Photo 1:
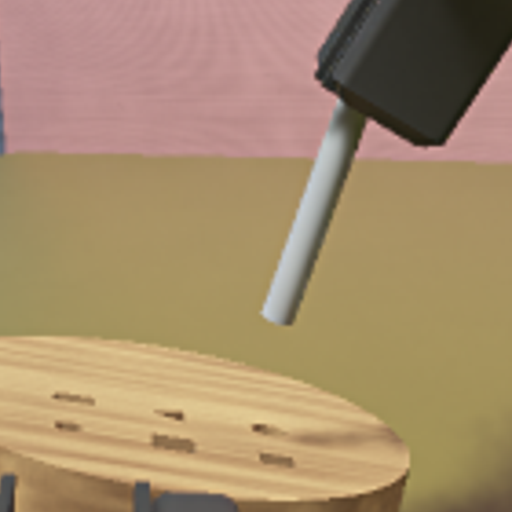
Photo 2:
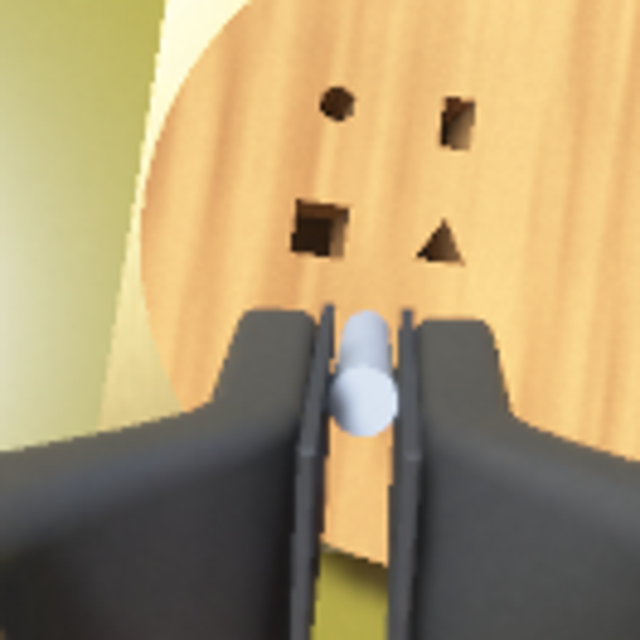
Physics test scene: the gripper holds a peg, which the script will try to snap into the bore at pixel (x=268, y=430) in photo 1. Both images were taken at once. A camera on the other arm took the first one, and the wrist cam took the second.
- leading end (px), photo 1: [277, 318]
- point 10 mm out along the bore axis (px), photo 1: [281, 367]
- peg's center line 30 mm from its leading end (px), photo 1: [350, 115]
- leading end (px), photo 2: [366, 334]
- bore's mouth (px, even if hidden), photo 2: [425, 374]
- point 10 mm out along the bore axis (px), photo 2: [442, 376]
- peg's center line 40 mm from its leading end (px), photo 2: [362, 401]
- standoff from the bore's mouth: 19 mm
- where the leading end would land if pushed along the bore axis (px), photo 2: [343, 335]
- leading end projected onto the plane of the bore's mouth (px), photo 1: [252, 447]
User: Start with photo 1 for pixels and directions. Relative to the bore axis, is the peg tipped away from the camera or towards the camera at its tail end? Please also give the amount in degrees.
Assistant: towards, 6.3 deg
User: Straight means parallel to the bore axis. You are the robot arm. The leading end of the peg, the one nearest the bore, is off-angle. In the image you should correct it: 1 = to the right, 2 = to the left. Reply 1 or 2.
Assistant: 1
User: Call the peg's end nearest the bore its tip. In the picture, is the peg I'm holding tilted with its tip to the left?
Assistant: Yes
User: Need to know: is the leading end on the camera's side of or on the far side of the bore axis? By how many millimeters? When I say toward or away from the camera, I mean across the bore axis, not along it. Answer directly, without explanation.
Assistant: camera's side, 10 mm
